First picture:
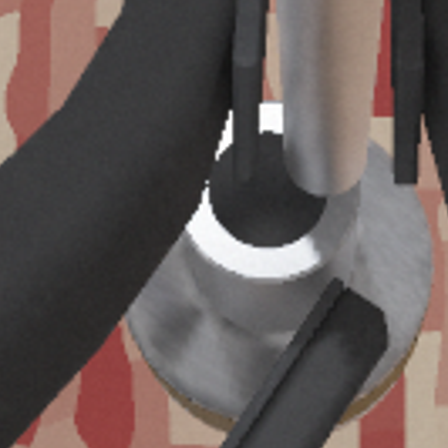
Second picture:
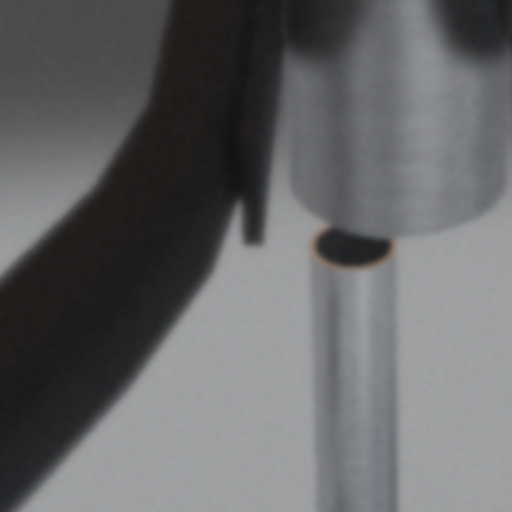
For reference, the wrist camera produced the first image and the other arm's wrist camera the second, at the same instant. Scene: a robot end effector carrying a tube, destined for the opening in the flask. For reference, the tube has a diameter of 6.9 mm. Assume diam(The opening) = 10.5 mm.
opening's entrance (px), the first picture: (267, 189)
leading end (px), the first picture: (325, 155)
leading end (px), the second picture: (353, 244)
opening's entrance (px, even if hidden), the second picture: (398, 178)
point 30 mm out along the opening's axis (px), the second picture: (398, 487)
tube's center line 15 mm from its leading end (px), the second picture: (355, 396)
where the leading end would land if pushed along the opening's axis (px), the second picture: (352, 151)
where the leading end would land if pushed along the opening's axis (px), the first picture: (324, 176)

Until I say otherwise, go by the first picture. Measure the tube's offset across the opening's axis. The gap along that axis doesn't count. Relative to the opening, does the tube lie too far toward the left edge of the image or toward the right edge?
It lies too far toward the right edge.

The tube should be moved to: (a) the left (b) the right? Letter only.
a

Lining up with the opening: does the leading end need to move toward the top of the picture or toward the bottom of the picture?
down

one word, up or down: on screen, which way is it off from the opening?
up

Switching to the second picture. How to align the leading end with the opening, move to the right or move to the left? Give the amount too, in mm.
right, 3.4 mm

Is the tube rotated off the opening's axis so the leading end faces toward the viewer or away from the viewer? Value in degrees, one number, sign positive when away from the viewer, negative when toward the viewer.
0
